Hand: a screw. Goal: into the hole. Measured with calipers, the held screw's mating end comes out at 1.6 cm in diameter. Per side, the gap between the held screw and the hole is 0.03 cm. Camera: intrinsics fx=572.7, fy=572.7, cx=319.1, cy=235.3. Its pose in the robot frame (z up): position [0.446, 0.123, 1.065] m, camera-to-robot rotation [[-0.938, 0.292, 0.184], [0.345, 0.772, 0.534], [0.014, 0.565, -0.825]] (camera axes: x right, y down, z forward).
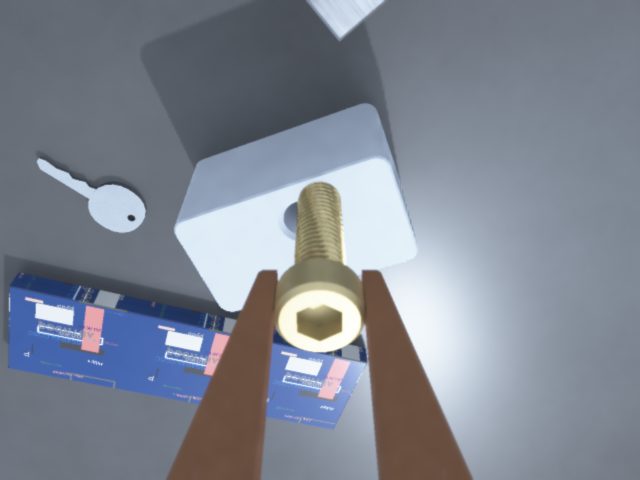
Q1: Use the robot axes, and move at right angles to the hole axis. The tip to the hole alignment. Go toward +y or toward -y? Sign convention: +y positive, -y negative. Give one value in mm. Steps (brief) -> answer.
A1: Move to the right ≈ -5.9 mm, along [-0.94, 0.35, 0.00]
Move away from the viewer ≈ 17.0 mm, along [0.35, 0.94, 0.00]
y: -5.9 × 0.35 + 17.0 × 0.94 = 13.9 mm
Answer: 13.9

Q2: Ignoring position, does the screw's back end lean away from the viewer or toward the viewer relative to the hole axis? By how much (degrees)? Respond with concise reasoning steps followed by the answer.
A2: If it were straight, the screw would be seen about 31° from end-on
It's seen about 30° from end-on
Its back end leans 31 - 30 = 1° toward the viewer, so its tip points away from the viewer
Answer: 1° toward

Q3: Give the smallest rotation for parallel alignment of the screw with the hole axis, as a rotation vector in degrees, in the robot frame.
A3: [-1, 0, 0]

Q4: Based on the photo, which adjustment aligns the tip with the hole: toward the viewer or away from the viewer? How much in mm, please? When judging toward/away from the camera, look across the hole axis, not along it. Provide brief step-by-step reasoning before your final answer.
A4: Tip at [319, 199], hole at [304, 220]
Gap along the axis ≈ 12.3 mm
Pushed straight in, it lands at [319, 183]
Its miss has a component of 37.7 px toward the viewer
Scale that way ≈ 2.22 px/mm
Offset = 37.7 / 2.22 = 17.0 mm
Answer: 17.0 mm away

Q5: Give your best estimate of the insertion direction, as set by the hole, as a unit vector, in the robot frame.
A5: [0.00, 0.00, -1.00]

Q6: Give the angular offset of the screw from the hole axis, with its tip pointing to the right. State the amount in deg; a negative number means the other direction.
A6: 1

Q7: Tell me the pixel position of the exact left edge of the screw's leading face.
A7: [299, 199]

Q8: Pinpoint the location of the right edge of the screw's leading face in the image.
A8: [339, 199]

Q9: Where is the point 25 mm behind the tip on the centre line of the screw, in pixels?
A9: [319, 238]

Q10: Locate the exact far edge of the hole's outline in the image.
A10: [304, 238]

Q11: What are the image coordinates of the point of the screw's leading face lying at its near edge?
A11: [319, 182]

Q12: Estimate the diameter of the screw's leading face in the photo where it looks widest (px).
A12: 40

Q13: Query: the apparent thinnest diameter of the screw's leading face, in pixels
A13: 35

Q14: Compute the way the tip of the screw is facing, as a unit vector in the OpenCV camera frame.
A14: [0.00, -0.55, 0.83]

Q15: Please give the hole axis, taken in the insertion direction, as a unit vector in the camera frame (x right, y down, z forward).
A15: [-0.01, -0.56, 0.83]

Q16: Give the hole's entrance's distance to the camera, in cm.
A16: 22.6 cm

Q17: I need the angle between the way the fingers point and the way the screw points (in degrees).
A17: 0

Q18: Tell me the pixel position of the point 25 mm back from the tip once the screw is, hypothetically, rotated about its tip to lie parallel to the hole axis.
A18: [320, 239]
